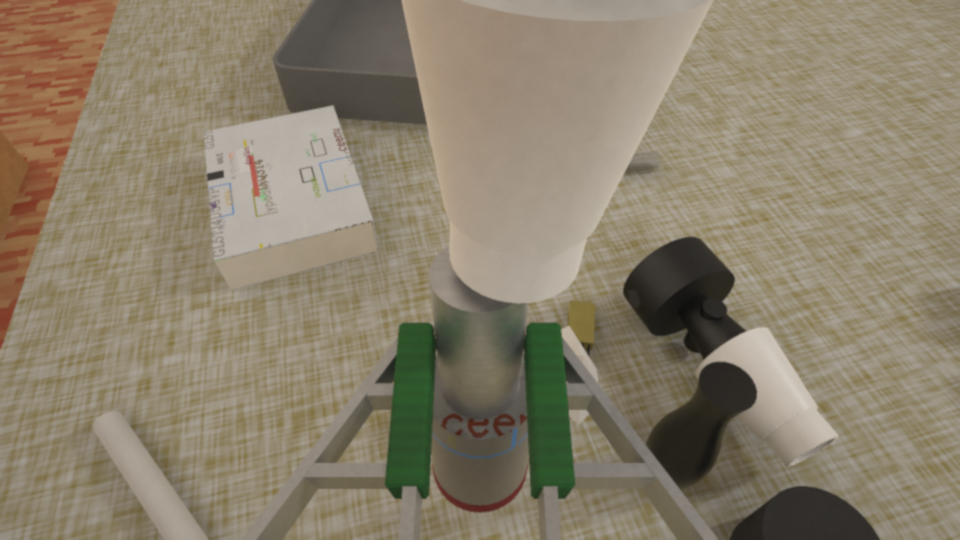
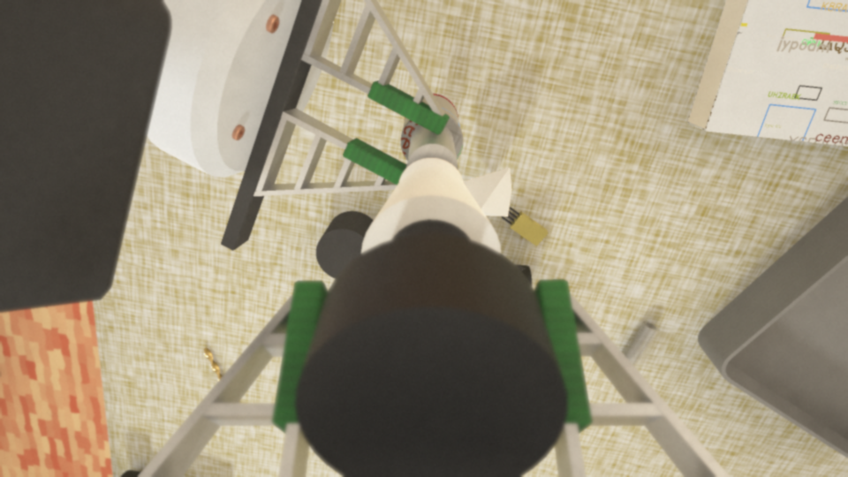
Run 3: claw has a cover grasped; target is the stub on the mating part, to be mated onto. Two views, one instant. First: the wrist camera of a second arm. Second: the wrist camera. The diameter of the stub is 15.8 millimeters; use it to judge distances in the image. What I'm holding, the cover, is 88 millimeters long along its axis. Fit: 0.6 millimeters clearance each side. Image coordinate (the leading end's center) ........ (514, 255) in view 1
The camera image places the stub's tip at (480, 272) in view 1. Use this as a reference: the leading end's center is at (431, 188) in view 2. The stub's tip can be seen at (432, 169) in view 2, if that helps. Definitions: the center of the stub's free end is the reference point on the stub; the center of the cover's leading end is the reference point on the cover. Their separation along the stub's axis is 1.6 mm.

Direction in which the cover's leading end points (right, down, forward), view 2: [0.01, -0.48, 0.88]

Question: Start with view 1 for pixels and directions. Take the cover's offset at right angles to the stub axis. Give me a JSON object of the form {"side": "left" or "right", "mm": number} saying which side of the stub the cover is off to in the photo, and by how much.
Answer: {"side": "right", "mm": 5.3}
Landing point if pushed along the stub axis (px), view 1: (513, 262)
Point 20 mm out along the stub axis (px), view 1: (480, 167)

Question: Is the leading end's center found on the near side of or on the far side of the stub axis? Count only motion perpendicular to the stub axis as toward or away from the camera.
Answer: Far side

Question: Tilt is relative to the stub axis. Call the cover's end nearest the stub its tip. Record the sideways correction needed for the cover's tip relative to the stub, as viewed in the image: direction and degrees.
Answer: Right, 3°

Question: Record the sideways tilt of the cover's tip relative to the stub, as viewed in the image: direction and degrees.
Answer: Left, 3°
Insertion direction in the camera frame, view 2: [0.01, -0.43, 0.90]

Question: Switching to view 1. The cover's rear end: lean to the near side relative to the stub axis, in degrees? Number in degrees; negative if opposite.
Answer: -1
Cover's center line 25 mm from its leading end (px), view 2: (431, 225)
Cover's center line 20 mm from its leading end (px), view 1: (529, 145)
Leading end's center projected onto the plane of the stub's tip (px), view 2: (431, 187)
